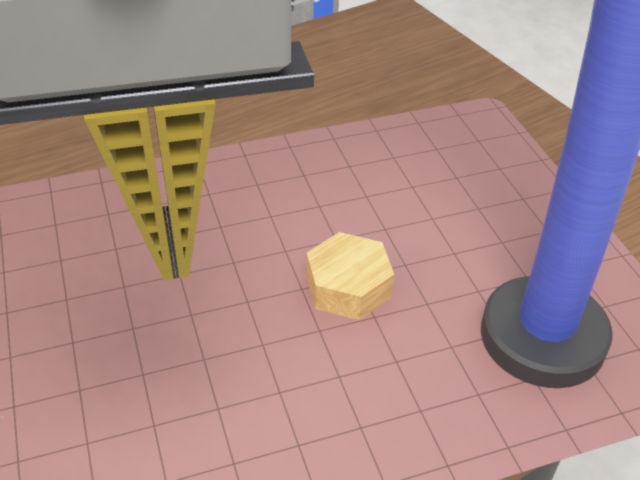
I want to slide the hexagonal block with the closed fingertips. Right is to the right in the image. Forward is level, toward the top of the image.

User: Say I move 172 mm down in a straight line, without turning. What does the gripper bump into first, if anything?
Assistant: Nothing
